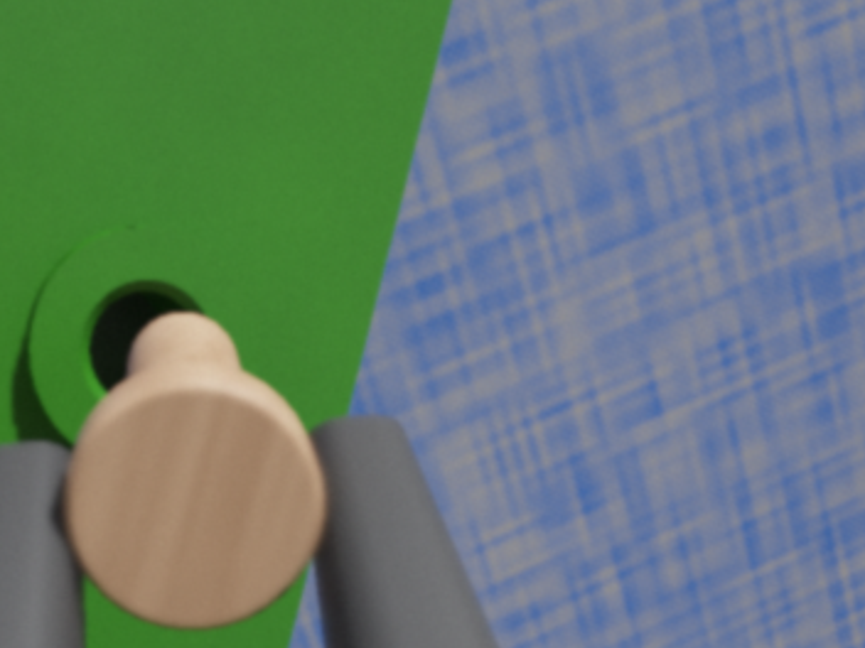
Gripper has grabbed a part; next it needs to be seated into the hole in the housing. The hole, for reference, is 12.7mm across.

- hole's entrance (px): (147, 351)
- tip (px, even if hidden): (182, 366)
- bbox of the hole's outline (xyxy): [91, 291, 203, 409]
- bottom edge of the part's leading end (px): (182, 405)
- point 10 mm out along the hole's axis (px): (169, 358)
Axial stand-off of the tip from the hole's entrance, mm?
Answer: Unclear from nearly end-on: probably 10 to 28 mm. A side view would settle it.
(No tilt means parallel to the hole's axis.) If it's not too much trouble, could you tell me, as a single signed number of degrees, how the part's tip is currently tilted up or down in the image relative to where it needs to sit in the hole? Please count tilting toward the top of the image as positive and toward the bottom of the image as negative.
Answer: +6°
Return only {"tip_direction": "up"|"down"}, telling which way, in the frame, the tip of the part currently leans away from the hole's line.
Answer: {"tip_direction": "up"}
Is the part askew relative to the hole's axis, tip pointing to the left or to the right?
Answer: right
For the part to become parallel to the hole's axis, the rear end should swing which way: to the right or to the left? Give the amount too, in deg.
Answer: 13° right
